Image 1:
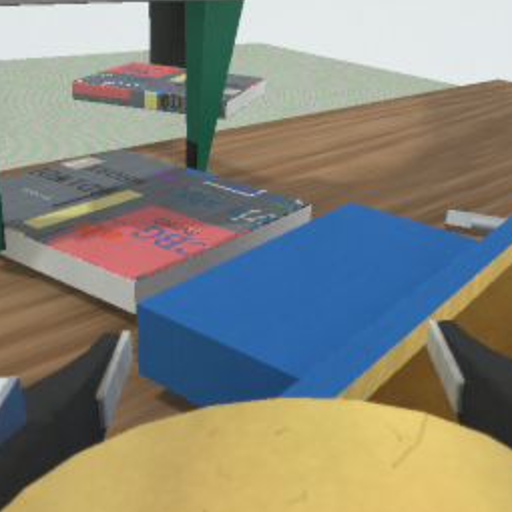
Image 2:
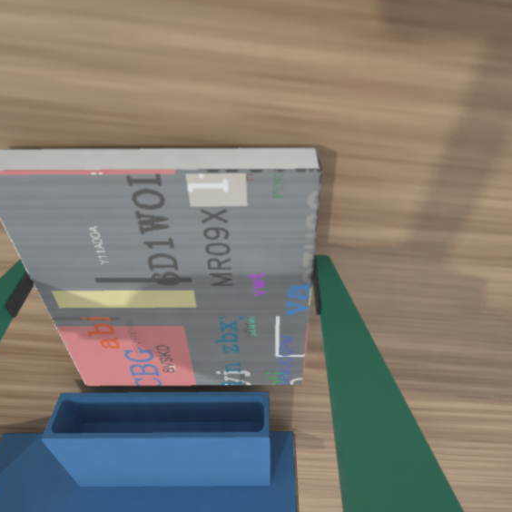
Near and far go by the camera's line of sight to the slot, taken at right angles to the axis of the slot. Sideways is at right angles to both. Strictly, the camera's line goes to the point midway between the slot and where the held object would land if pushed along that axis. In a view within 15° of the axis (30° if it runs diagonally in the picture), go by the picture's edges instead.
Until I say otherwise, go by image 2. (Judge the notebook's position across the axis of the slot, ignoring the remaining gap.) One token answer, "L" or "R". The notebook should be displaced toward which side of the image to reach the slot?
L
